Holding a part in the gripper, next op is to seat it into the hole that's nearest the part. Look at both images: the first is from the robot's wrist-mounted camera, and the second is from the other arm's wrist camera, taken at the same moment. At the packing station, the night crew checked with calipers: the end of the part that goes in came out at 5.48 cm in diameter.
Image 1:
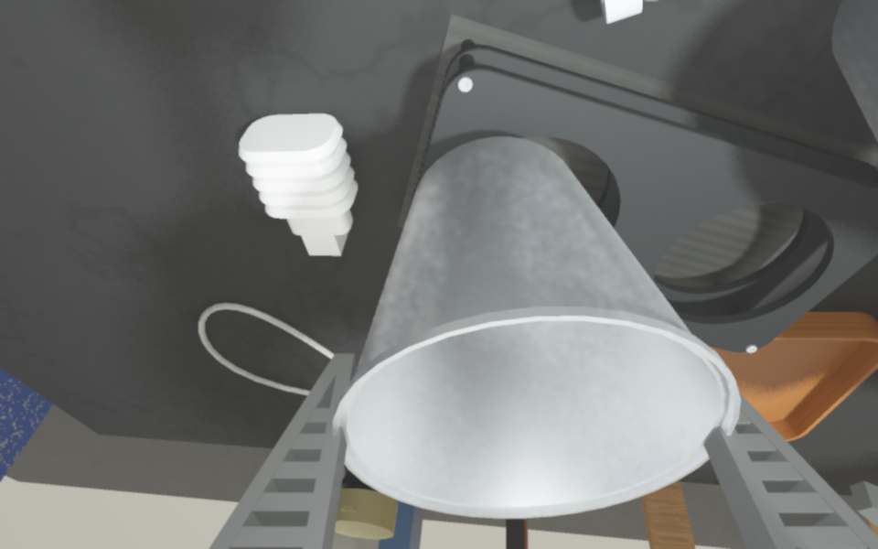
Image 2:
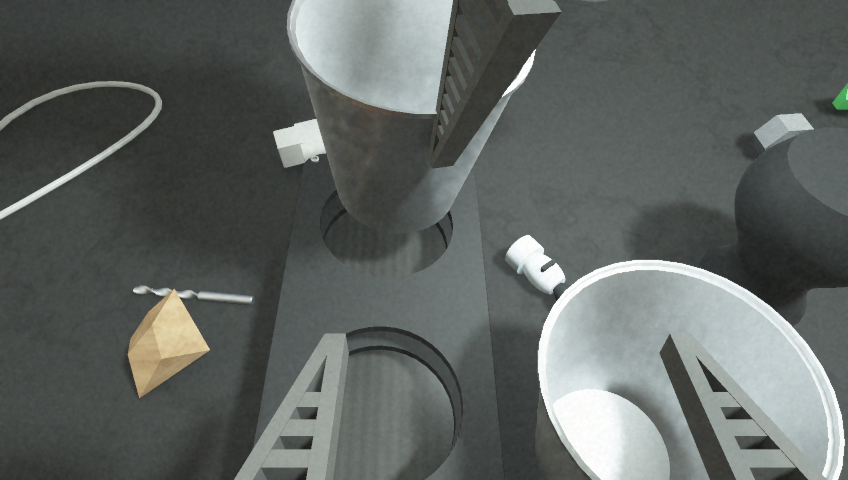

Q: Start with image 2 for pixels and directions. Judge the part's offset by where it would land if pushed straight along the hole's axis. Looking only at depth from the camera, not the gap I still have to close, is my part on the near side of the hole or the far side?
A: It's on the far side.
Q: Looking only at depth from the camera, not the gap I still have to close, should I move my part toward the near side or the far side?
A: Toward the near side.
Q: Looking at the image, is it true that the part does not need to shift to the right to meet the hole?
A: Yes
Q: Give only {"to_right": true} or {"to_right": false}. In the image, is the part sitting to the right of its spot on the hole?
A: {"to_right": true}
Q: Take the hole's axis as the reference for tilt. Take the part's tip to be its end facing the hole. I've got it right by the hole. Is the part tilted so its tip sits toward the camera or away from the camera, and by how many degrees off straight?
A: Tip away from the camera, 4°
